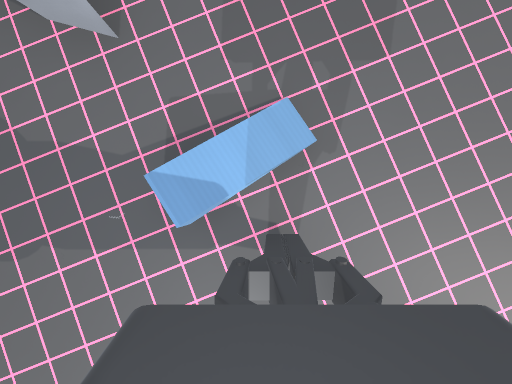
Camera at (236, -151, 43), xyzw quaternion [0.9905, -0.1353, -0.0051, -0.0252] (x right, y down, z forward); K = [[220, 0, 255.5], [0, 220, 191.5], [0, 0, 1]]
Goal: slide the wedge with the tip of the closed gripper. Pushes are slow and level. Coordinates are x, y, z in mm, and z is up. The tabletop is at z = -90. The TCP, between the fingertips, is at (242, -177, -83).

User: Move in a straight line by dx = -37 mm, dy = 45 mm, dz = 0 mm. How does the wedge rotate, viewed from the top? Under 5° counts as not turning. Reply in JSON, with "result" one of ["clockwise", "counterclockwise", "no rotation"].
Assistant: {"result": "clockwise"}

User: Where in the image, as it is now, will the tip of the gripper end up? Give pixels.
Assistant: (198, 186)

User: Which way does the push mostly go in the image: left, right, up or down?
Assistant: left

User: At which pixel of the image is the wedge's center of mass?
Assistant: (221, 169)

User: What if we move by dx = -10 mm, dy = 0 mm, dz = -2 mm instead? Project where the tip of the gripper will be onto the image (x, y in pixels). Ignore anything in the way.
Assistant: (265, 249)

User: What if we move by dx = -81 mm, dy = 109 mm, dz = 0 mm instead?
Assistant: (99, 103)

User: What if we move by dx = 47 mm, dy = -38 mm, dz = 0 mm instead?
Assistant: (382, 289)
